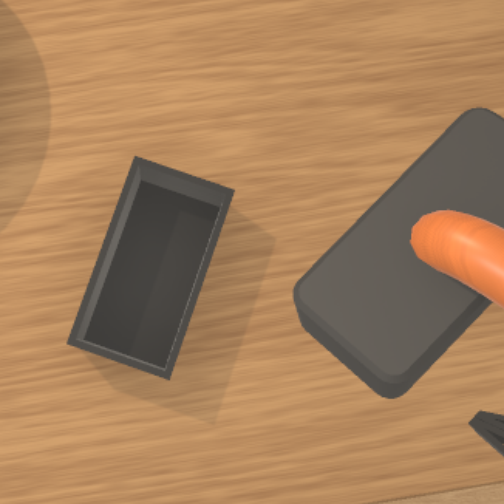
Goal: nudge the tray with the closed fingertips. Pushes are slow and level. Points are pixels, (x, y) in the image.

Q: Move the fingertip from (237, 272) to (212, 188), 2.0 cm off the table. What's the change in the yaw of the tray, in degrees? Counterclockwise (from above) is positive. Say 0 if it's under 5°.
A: 13
